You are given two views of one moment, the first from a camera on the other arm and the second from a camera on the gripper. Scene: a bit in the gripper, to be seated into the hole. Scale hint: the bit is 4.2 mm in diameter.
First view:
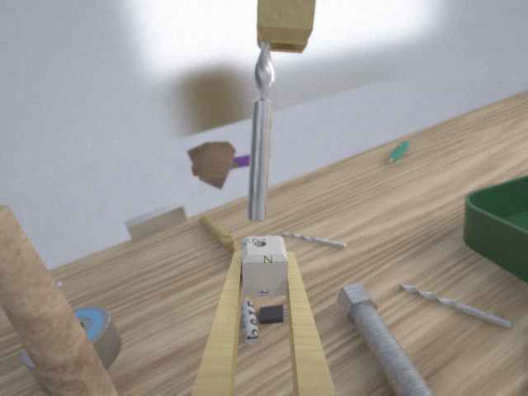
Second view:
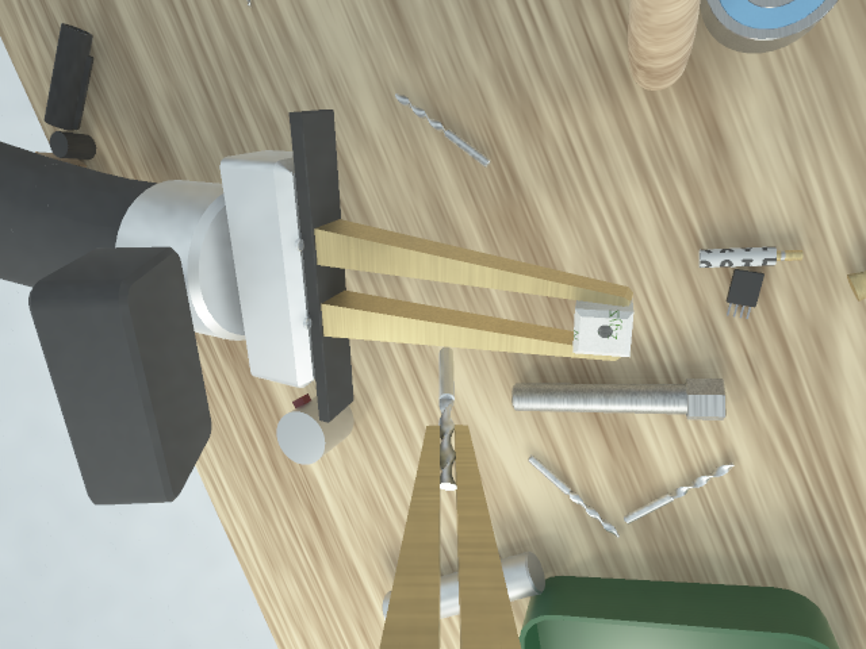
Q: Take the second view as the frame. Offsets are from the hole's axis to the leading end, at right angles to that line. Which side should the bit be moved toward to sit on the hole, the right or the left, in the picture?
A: right
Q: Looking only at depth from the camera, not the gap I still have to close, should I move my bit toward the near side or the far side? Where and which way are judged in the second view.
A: Toward the near side.
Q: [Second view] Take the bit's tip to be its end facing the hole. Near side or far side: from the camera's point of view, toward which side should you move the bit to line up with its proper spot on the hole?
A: Near side
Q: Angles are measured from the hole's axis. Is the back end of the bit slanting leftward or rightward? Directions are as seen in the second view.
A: It slants rightward.
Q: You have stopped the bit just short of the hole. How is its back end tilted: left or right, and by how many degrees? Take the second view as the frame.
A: Right, 16°
